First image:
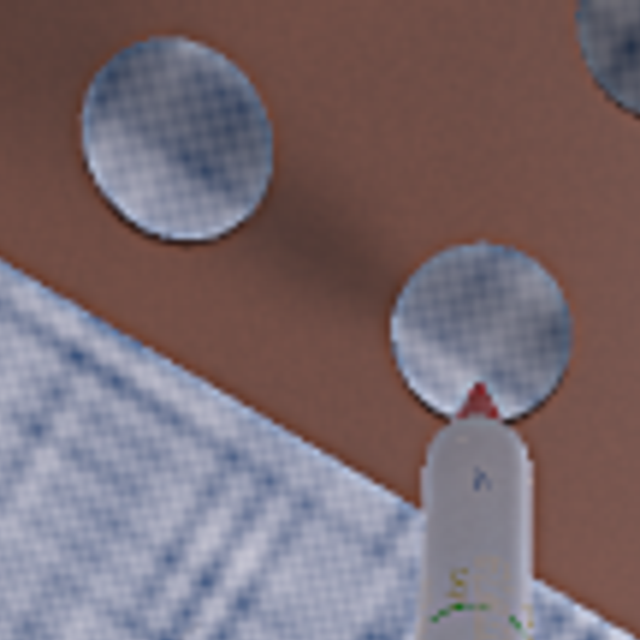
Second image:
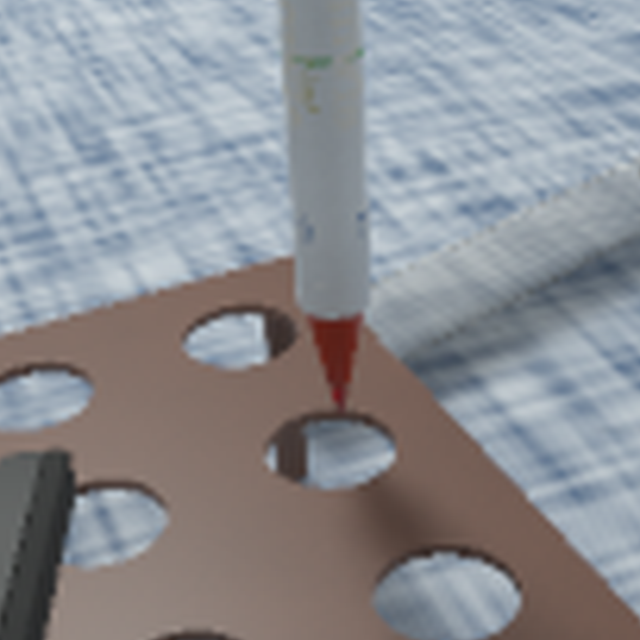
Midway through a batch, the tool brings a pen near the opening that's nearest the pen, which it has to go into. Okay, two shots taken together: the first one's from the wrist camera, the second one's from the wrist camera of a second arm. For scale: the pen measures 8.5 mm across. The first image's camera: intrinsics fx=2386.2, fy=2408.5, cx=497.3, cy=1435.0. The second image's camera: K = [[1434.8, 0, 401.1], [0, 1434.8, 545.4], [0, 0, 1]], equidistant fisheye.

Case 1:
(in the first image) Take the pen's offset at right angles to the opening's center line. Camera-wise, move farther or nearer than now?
Nearer
